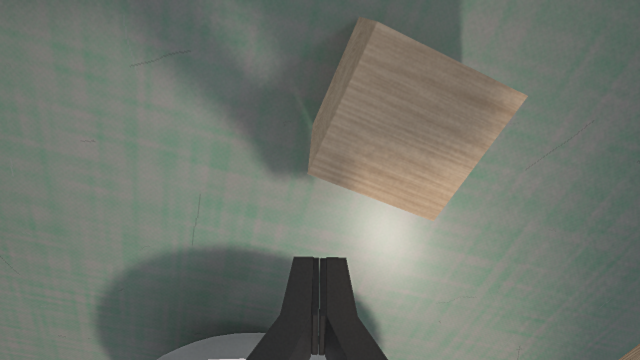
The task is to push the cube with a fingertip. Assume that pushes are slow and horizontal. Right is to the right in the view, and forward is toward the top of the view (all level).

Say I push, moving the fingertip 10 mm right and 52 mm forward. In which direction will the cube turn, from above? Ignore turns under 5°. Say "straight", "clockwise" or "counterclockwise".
clockwise

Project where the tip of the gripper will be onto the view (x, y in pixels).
[351, 155]

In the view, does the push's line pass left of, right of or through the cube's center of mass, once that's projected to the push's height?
Left of it

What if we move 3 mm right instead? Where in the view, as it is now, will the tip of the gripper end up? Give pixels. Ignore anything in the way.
[326, 277]

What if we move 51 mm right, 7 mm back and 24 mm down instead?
[429, 250]
